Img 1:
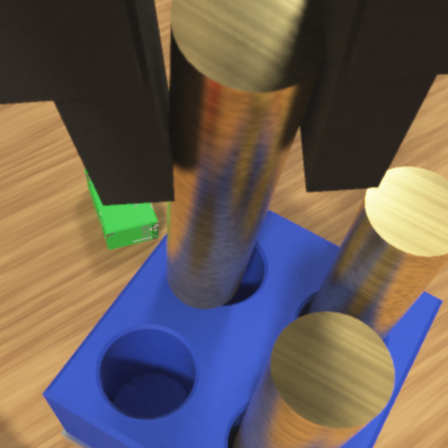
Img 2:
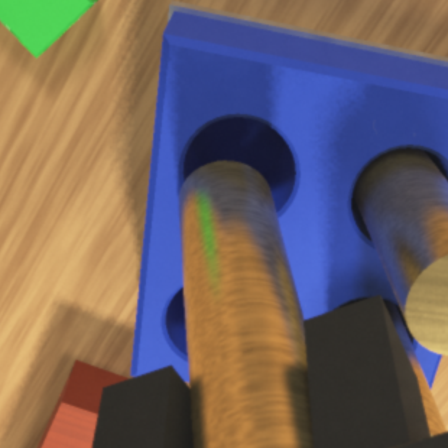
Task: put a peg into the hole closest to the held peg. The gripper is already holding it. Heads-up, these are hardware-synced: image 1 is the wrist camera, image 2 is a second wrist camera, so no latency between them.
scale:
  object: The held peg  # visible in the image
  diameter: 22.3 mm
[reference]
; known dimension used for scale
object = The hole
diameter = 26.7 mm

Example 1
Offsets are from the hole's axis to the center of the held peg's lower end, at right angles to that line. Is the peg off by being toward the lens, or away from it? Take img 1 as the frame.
Toward the lens, 5.3 mm.
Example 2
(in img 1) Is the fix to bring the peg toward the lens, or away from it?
Away from the lens, 5.3 mm.
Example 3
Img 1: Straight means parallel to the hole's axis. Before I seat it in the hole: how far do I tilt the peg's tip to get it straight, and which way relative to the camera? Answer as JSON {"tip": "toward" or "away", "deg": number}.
{"tip": "toward", "deg": 10}
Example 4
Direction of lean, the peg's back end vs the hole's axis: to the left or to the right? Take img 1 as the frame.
Right
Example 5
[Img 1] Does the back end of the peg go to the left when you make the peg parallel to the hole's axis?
Yes
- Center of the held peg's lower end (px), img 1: [203, 273]
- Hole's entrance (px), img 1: [221, 264]
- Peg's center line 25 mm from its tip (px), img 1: [211, 234]
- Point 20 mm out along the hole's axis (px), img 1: [228, 223]
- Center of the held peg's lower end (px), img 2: [225, 203]
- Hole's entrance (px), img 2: [240, 174]
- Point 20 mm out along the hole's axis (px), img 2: [241, 205]
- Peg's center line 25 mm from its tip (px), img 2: [235, 262]
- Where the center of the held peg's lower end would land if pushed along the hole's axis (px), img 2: [225, 200]
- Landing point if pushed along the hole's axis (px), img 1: [203, 277]
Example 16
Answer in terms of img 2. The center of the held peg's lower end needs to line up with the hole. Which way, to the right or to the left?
Right
